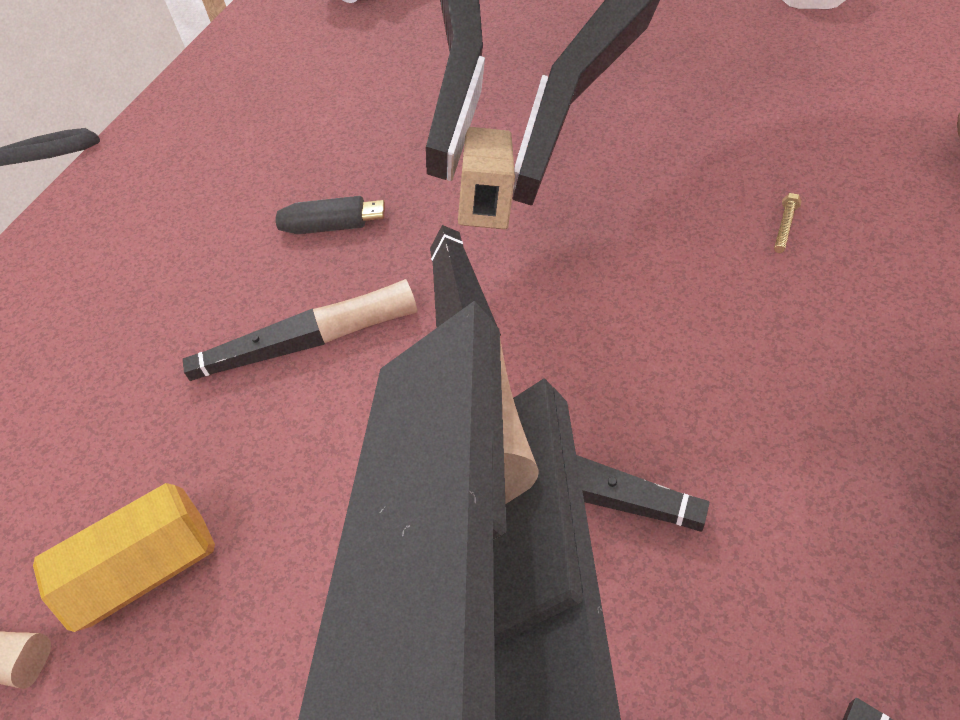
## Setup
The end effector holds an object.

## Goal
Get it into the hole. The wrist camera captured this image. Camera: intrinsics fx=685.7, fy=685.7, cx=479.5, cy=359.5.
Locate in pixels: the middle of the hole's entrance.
(485, 200)

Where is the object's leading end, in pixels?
(444, 239)

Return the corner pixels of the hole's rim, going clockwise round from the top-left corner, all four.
(476, 185), (498, 187), (494, 215), (473, 213)

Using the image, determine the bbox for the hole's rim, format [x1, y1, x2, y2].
[473, 185, 498, 215]

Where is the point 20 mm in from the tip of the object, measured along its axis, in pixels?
(456, 292)

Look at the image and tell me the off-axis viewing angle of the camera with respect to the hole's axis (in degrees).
22.5°

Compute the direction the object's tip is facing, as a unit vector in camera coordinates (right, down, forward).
[-0.14, -0.60, 0.79]

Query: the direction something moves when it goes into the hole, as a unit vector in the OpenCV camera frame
[0.01, -0.58, 0.81]

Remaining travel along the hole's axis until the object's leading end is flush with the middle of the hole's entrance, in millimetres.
14.6 mm

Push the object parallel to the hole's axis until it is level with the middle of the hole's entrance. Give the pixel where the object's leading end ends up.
(448, 209)

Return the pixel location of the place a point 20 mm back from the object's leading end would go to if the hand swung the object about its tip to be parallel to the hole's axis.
(438, 291)

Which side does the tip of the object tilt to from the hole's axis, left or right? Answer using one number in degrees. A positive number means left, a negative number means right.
+9.0

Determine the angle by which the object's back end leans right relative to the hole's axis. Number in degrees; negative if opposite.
+9.0

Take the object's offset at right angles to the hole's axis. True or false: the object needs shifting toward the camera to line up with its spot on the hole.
True

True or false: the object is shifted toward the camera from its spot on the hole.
False

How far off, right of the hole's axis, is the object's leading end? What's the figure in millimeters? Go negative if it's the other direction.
-7.8

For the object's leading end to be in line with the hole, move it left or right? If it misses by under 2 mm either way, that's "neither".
Right

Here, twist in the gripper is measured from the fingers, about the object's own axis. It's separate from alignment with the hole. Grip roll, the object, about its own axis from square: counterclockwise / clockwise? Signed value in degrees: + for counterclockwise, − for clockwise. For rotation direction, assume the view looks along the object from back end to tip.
+23.6

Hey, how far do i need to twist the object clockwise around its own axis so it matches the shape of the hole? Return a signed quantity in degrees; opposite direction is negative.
-22.2

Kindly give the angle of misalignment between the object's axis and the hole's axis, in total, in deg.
9.0°
